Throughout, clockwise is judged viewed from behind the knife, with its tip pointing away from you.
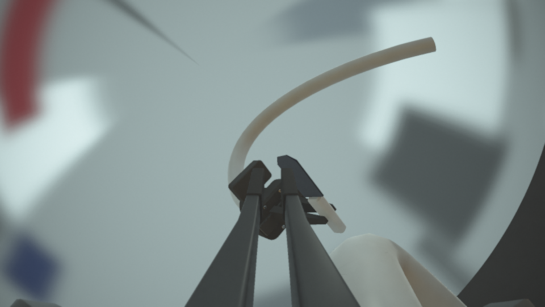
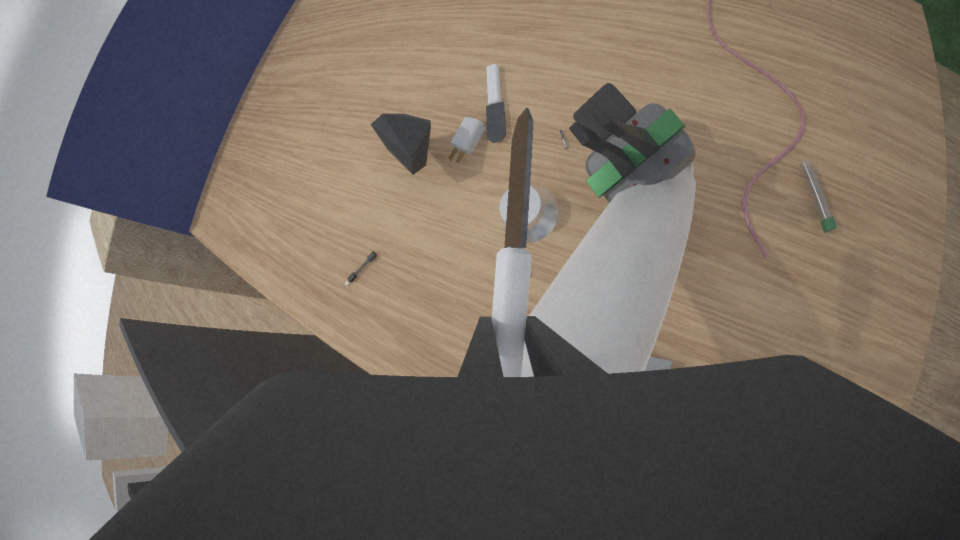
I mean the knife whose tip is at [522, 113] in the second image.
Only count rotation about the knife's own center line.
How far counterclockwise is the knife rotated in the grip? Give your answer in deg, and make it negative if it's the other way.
-10
